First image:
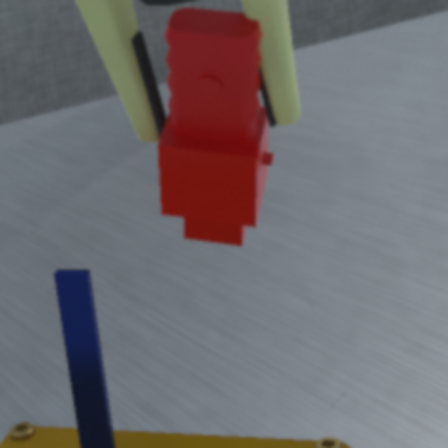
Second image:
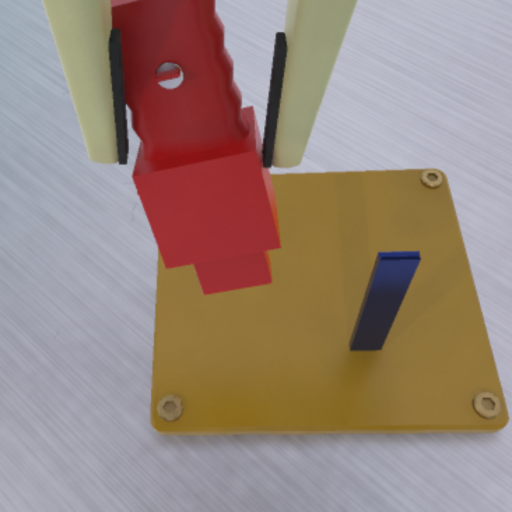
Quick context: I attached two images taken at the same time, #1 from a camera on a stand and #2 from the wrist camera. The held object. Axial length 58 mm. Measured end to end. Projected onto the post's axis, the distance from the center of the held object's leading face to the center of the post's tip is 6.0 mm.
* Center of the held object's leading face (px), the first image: (215, 232)
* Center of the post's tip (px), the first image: (71, 270)
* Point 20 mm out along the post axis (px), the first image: (59, 188)
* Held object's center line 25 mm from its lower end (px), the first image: (214, 149)
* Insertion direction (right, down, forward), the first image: [0.12, 0.97, 0.19]
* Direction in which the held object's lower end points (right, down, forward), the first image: [0.03, 0.80, 0.60]
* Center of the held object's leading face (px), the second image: (237, 278)
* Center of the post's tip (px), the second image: (399, 254)
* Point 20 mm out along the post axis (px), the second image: (419, 201)
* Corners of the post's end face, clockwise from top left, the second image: (381, 252), (417, 251), (418, 256), (382, 256)
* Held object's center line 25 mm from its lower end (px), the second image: (205, 171)
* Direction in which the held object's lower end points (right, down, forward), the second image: [0.26, 0.83, 0.49]
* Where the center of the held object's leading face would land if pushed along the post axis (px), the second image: (238, 291)
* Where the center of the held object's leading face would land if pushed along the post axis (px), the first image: (218, 257)
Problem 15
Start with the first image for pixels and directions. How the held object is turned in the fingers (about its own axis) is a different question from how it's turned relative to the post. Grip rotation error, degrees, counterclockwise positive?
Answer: -2°
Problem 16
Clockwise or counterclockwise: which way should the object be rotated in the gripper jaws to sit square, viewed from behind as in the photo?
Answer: Counterclockwise
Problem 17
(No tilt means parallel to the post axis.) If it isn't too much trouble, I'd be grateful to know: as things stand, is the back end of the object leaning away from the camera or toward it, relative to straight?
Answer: Toward
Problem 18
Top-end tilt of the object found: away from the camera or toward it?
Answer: The top end is tilted 26° toward the camera.
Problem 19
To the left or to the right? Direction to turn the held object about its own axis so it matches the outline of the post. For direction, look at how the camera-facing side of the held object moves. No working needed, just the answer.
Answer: Left
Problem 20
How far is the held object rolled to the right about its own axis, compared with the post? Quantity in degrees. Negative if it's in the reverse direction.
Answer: 2
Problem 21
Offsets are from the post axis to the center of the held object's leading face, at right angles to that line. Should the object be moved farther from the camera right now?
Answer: Yes
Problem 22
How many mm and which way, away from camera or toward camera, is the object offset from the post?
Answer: 5 mm toward the camera.
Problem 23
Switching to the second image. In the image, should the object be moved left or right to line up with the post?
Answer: Right
